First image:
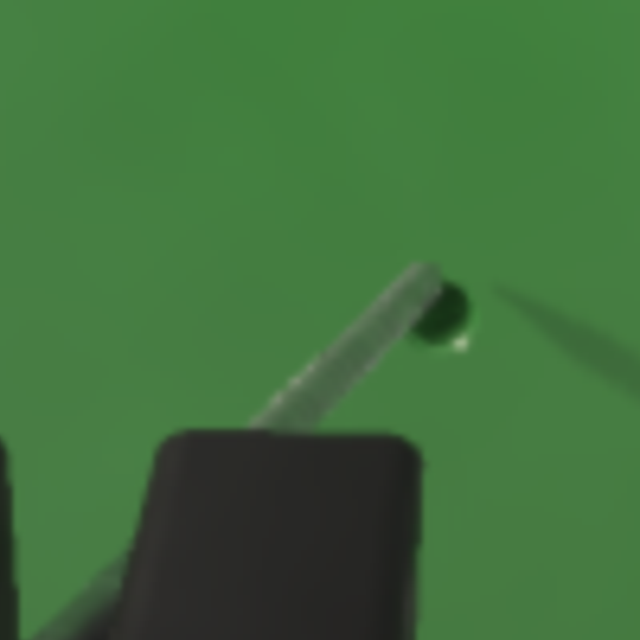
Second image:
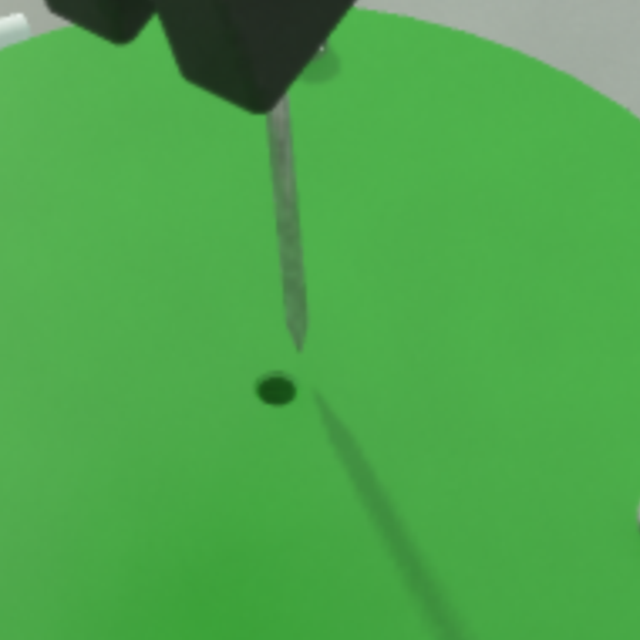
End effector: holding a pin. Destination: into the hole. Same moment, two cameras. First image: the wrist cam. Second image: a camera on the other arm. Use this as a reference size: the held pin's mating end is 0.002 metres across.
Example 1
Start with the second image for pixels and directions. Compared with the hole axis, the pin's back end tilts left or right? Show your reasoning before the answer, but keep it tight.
Leading end at [300, 352]
20 mm back along its center line: [280, 142]
If it were straight, that would be at [304, 176]
The difference has a component of 24.3 px left
At about 12.88 px/mm, that's 24.3 / 12.88 = 1.9 mm
Its back end leans asin(1.9 / 20) = 5° that way, so its leading end points right
So: left
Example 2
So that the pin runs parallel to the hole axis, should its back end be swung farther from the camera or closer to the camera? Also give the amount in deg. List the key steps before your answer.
Leading end at [300, 352]
20 mm back along its center line: [280, 142]
If it were straight, that would be at [304, 176]
The difference has a component of 40.4 px farther from the camera
At about 8.76 px/mm, that's 40.4 / 8.76 = 4.6 mm
Its back end leans asin(4.6 / 20) = 13° that way, so its leading end points closer to the camera
So: closer, 13°
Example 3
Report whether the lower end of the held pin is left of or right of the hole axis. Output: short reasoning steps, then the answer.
Leading end at [300, 352], hole at [277, 388]
Gap along the axis ≈ 1.5 mm
Pushed straight in, it lands at [299, 364]
Its miss has a component of 22.2 px right
Scale that way ≈ 11.99 px/mm
Offset = 22.2 / 11.99 = 1.9 mm
So: right
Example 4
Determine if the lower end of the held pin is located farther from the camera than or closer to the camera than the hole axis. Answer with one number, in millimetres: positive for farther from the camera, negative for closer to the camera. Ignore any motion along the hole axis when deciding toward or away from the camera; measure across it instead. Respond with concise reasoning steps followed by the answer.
The second image: leading end at [300, 352], hole at [277, 388]
The first image: leading end at [439, 265], hole at [439, 317]
Let g be the gap along the axis, d the offset away from the second image's camera, and s the offset to the right in the second image
s ≈ 1.9 mm
In the second image it looks 3.0 mm out along the axis: 0.66 g + 0.75 d - 0.01 s = 3.0
In the first image it looks -2.4 mm out along the axis: 0.42 g - 0.69 d - 0.58 s = -2.4
Solving: g = 1.4 mm, d = 2.8 mm
So: 2.8
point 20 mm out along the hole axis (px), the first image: [408, 536]
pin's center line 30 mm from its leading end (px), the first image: [212, 500]
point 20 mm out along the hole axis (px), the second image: [279, 215]
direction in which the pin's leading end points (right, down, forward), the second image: [0.10, 0.83, 0.55]
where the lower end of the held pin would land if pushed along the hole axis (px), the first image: [441, 253]
